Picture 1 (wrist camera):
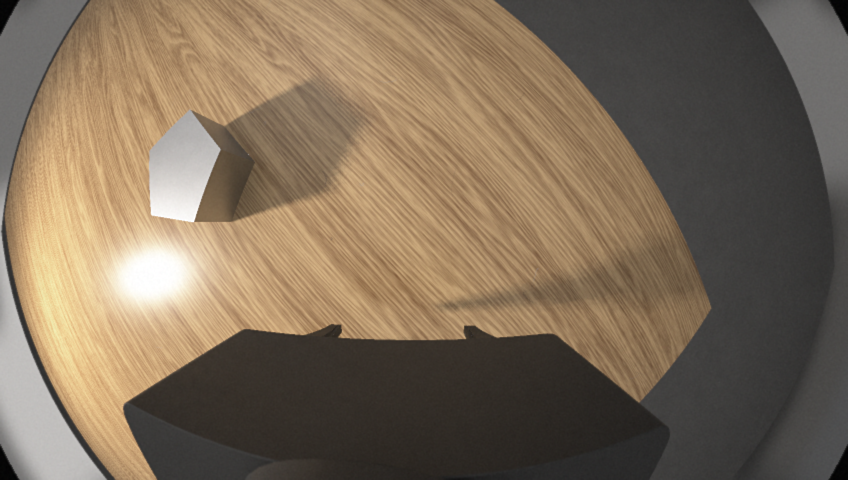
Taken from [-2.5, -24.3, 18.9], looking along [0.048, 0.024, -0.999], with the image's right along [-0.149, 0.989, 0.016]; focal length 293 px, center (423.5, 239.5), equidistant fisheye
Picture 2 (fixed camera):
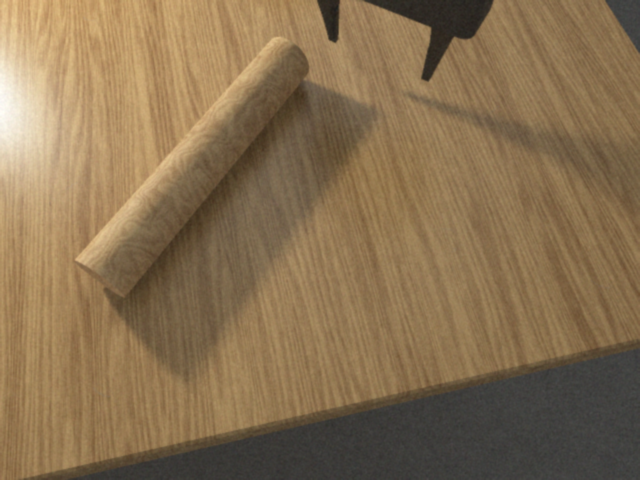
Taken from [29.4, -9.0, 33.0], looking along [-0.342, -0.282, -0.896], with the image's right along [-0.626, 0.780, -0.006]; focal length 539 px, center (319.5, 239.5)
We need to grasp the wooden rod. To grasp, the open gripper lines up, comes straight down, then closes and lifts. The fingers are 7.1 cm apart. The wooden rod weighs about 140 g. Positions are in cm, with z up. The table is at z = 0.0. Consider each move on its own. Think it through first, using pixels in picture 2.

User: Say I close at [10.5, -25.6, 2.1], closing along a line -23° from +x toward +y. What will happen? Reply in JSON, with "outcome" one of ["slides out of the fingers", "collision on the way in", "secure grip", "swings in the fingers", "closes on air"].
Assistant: Open fingertips: [262, 135] and [349, 98]
Their height above the table: 2.1 cm
Way in: clear.
Between the pads: nothing. They close 0.6 cm to the side of it.
Answer: {"outcome": "closes on air"}

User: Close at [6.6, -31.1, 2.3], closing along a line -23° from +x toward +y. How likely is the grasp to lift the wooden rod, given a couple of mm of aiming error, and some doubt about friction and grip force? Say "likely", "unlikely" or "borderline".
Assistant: Open fingertips: [242, 65] and [325, 32]
Their height above the table: 2.3 cm
Way in: clear.
The fingers overlap it by 1.4 cm from their tips.
They only catch its edge, so the first finger pushes it aside.
Answer: unlikely

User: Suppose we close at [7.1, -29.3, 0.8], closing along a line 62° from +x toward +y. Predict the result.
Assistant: Open fingertips: [283, 46] and [317, 109]
Their height above the table: 0.8 cm
Way in: clear.
The fingers overlap it by 2.9 cm from their tips.
They meet a corner or a slope.
That's too steep for friction to hold.
Answer: It slips out as the fingers close.
